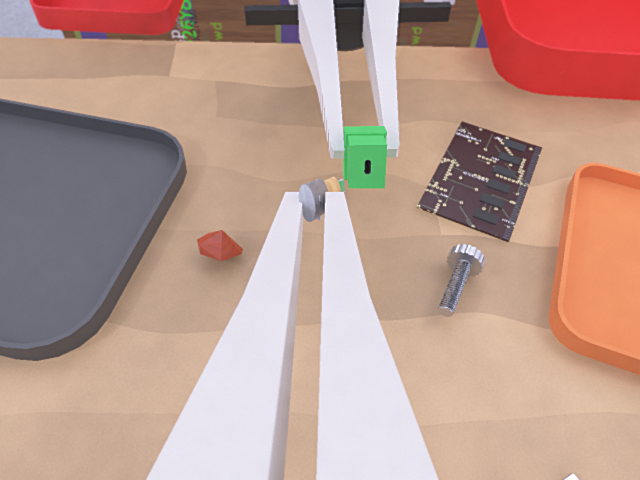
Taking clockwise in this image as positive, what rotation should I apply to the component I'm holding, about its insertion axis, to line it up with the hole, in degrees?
+11°
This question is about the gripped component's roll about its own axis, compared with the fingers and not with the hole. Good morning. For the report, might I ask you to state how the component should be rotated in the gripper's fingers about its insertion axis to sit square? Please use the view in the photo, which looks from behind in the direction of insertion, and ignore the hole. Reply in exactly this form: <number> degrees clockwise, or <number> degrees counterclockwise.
10 degrees clockwise
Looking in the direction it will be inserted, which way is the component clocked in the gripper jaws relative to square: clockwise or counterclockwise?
Counterclockwise
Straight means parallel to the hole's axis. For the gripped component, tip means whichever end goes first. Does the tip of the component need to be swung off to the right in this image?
No.
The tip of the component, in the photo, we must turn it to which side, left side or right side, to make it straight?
left
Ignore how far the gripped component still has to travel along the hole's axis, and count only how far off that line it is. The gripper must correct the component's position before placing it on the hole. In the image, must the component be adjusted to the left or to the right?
To the right
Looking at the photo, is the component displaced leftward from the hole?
Yes
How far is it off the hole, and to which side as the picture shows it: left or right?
11.5 mm to the left
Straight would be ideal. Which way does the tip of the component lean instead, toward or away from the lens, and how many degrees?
Away from the lens, 18°
